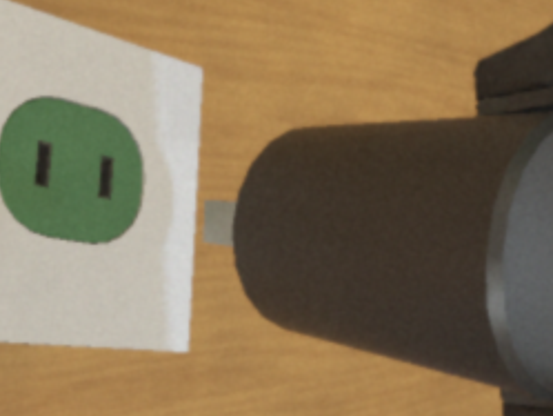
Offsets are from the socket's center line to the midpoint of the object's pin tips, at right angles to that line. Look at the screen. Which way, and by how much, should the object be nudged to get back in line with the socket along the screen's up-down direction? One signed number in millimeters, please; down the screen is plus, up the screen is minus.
-12.4 mm

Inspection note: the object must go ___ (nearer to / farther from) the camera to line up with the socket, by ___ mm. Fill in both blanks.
Nearer to, 12.2 mm

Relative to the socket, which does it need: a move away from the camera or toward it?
toward

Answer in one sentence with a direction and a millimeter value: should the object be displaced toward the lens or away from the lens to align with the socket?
It should be displaced 12.2 mm toward the lens.

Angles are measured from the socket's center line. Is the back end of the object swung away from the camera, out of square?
No

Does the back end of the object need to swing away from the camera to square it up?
Yes

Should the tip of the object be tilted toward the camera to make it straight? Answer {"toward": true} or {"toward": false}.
{"toward": true}

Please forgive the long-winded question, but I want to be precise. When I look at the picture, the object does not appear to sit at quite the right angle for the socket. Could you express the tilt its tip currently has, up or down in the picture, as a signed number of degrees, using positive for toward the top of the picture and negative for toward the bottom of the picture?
+7°

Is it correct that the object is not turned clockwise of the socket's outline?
Yes
